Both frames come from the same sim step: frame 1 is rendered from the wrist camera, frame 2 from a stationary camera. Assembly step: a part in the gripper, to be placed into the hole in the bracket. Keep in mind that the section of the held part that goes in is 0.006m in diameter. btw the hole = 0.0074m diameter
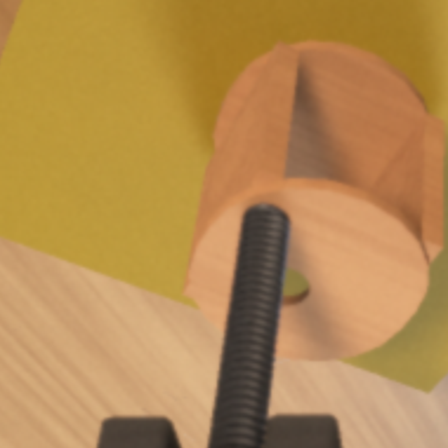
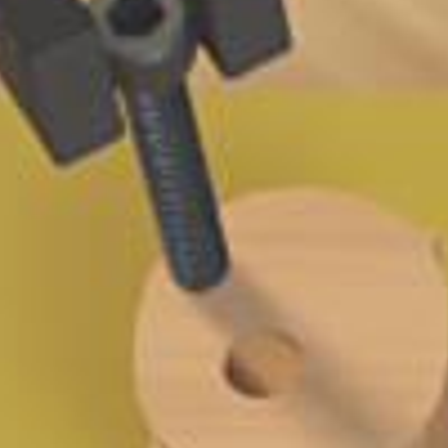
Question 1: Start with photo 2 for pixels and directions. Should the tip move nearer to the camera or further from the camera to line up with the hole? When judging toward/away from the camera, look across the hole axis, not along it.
Nearer
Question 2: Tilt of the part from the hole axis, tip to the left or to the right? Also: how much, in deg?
0°
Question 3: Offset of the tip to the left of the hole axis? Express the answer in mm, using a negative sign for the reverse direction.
3
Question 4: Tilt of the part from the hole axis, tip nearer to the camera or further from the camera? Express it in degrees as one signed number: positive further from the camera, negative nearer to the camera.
0
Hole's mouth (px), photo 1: [281, 286]
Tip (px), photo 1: [266, 219]
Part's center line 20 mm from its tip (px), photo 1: [249, 345]
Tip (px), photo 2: [199, 267]
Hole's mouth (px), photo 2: [262, 363]
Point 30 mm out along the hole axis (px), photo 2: [222, 199]
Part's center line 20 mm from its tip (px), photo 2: [171, 157]
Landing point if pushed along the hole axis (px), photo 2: [199, 267]
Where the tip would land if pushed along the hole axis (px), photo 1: [266, 218]
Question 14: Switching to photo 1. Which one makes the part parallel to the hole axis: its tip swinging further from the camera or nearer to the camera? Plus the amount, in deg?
0°
